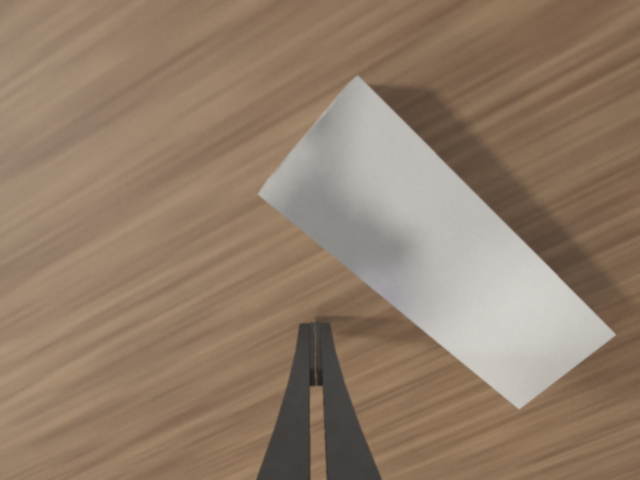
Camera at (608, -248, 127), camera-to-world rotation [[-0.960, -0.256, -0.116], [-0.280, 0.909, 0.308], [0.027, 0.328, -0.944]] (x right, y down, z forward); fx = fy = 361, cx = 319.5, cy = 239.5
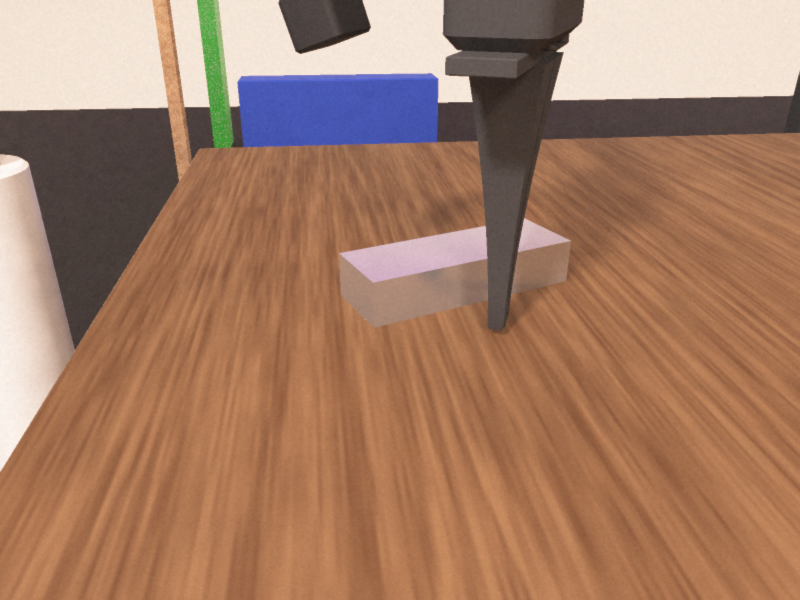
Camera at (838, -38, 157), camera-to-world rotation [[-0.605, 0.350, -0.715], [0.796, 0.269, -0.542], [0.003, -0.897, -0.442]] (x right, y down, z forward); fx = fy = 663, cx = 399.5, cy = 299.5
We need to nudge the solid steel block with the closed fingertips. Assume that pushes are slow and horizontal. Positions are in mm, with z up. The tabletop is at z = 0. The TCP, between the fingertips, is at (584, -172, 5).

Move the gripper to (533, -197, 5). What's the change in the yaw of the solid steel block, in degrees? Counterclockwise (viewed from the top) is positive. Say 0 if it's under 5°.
18

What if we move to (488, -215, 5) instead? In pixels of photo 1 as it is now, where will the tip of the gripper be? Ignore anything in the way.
(584, 292)

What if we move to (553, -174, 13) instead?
(395, 356)
